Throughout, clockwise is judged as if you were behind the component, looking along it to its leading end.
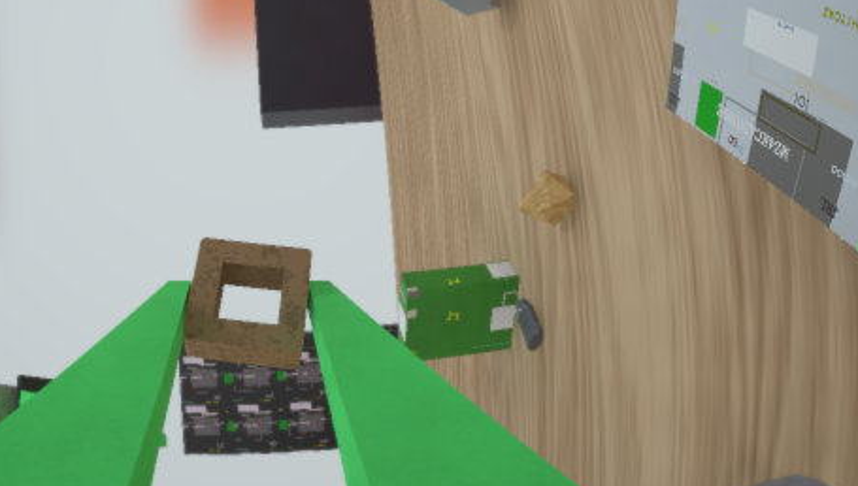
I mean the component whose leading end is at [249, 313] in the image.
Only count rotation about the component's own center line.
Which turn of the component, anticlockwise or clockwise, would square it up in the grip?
Anticlockwise

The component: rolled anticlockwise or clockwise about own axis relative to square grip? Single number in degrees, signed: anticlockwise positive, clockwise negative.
-7
